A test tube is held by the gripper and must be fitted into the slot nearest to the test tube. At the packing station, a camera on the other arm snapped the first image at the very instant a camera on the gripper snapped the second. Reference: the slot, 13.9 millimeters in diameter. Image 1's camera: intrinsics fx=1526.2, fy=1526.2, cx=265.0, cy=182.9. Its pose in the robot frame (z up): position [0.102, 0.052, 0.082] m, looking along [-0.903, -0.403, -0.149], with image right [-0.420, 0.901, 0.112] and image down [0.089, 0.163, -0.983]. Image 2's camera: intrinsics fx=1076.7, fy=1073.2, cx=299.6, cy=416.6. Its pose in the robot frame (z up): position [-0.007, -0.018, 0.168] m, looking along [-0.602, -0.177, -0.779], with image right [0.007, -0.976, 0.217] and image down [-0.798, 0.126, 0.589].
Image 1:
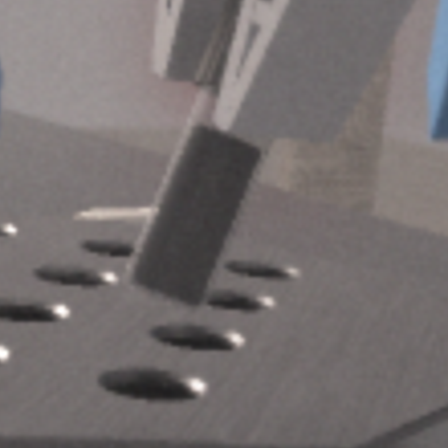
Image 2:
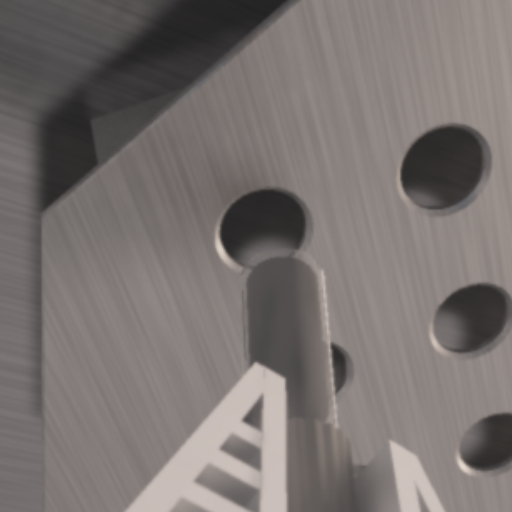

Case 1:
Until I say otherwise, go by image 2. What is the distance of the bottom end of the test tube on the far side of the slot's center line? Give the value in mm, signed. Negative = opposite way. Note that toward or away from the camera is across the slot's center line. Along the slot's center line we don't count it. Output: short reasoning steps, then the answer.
Image 2: tip at (281, 274), slot at (264, 233)
Image 1: tip at (161, 299), slot at (151, 384)
Let g be the gap along the axis, d the offset away from image 2's camera, and s the offset to the right in image 2
s ≈ 0.0 mm
In image 2 it looks 6.4 mm out along the axis: 0.49 g + 0.87 d = 6.4
In image 1 it looks 11.9 mm out along the axis: 0.96 g + 0.28 d + 0.04 s = 11.9
Solving: g = 12.3 mm, d = 0.4 mm
Answer: 0.4

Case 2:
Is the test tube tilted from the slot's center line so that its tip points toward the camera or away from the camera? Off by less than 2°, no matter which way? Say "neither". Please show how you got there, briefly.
Tip at (281, 274)
30 mm back along its center line: (292, 446)
If it were straight, that would be at (330, 390)
The difference has a component of 47.4 px away from the camera
At about 6.04 px/mm, that's 47.4 / 6.04 = 7.8 mm
Its rear end leans asin(7.8 / 30) = 15° that way, so its tip points toward the camera
Answer: toward

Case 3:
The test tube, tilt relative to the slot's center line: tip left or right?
right
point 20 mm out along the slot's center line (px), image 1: (166, 247)
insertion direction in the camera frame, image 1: [-0.11, 0.98, 0.15]
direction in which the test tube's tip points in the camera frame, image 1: [-0.38, 0.92, -0.10]
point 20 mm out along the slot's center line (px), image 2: (291, 297)
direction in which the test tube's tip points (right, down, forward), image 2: [-0.06, -0.83, 0.55]
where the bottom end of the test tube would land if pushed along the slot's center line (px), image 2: (265, 235)
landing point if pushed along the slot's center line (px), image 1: (152, 383)

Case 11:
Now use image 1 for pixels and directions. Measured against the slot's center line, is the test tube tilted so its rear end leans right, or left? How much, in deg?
right, 16°

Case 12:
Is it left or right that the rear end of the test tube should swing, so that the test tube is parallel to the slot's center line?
left
